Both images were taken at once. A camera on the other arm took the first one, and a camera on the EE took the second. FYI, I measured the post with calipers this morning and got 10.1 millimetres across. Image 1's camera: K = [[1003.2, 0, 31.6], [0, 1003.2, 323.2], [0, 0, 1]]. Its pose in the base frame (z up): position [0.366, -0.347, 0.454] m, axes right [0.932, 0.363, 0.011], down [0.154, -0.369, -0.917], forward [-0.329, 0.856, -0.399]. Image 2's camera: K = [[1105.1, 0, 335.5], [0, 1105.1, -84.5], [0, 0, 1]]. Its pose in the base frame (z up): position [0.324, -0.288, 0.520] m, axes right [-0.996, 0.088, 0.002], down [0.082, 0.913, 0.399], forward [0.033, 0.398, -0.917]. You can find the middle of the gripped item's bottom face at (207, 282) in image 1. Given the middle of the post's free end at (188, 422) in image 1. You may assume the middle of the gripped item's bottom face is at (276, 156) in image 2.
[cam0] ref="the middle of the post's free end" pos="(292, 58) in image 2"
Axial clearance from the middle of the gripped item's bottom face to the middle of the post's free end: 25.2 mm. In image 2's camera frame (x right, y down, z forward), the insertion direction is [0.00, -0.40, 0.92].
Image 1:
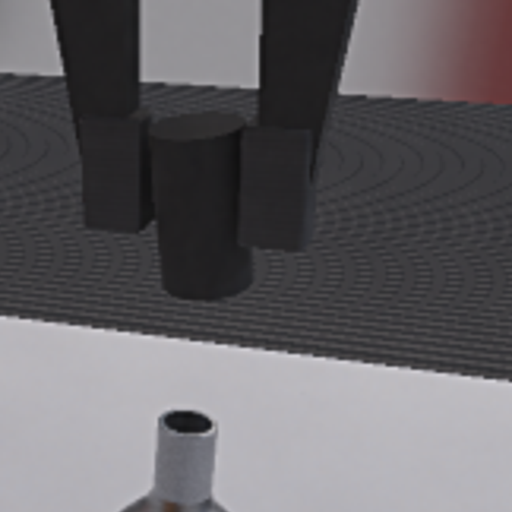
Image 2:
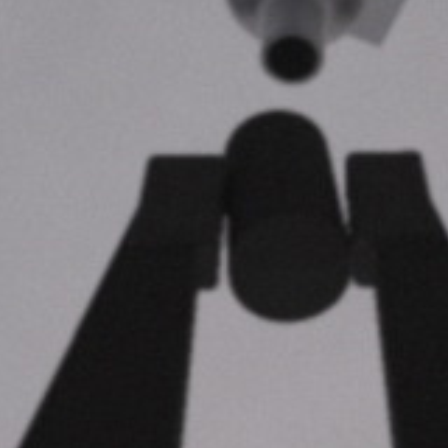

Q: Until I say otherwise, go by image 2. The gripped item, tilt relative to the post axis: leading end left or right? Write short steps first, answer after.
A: Leading end at (276, 156)
20 mm back along its center line: (287, 242)
If it were straight, that would be at (268, 258)
The difference has a component of 18.2 px right
At about 8.58 px/mm, that's 18.2 / 8.58 = 2.1 mm
Its tail end leans asin(2.1 / 20) = 6° that way, so its leading end points left
Answer: left

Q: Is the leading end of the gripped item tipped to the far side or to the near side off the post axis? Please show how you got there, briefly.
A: Leading end at (276, 156)
20 mm back along its center line: (287, 242)
If it were straight, that would be at (268, 258)
The difference has a component of 15.6 px to the near side
At about 6.82 px/mm, that's 15.6 / 6.82 = 2.3 mm
Its tail end leans asin(2.3 / 20) = 7° that way, so its leading end points to the far side
Answer: far side

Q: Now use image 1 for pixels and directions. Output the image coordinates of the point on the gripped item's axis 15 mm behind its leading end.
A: (201, 191)

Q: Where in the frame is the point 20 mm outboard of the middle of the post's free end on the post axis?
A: (197, 311)

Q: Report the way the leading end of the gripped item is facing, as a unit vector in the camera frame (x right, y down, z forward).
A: [0.14, 0.89, 0.43]

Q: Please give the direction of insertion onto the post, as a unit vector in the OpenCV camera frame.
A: [-0.01, 0.92, 0.40]

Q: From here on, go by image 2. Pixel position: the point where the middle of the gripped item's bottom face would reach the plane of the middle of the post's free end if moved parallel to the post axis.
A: (283, 58)

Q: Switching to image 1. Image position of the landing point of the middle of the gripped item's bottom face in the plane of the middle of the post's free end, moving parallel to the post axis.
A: (195, 423)

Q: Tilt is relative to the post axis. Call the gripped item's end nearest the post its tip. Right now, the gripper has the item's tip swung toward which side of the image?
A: Right

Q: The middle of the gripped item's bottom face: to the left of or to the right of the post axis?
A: right
